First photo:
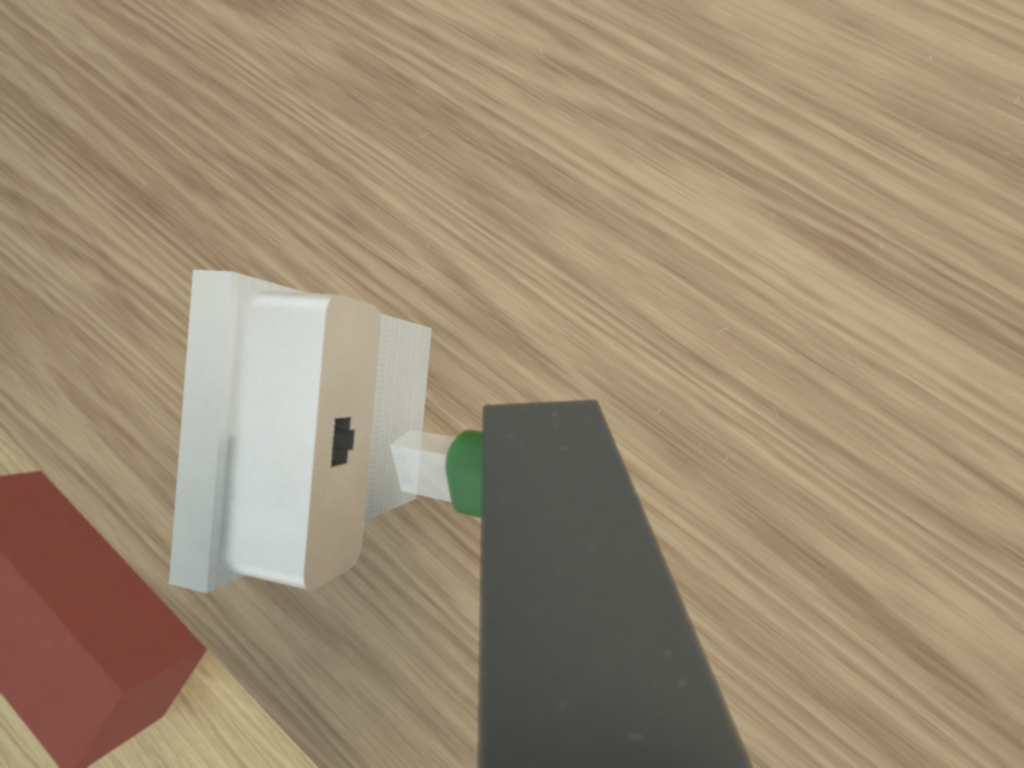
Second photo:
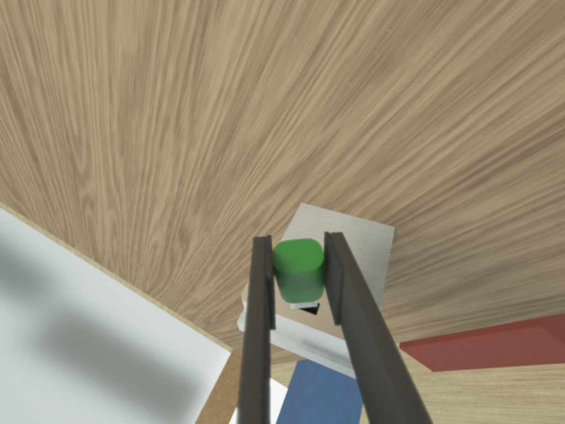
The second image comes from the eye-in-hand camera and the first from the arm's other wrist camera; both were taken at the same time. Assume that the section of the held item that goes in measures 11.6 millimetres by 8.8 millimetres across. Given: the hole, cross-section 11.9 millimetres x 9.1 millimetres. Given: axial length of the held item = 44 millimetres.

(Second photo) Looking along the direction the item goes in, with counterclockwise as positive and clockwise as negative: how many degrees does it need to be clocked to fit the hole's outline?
-26°
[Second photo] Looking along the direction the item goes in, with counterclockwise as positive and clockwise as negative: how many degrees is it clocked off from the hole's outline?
26°
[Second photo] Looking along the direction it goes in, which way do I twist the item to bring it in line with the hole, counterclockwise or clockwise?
Twist it 26° clockwise.
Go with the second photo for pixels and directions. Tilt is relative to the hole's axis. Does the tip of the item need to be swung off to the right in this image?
No.
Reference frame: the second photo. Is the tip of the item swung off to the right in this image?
Yes.
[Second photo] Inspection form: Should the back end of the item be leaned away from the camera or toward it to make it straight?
The back end should be leaned 10° away from the camera.
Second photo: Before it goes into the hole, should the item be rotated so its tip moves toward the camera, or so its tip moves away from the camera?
It should be rotated so its tip moves toward the camera.
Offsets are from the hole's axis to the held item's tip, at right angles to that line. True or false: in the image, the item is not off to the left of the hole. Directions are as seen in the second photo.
False
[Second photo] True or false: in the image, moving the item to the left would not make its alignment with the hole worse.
False
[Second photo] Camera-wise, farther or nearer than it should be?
Nearer
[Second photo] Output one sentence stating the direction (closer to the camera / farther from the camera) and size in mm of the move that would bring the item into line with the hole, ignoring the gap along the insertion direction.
Move it 9.3 mm farther from the camera.
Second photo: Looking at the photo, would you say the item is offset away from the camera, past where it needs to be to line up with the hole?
No
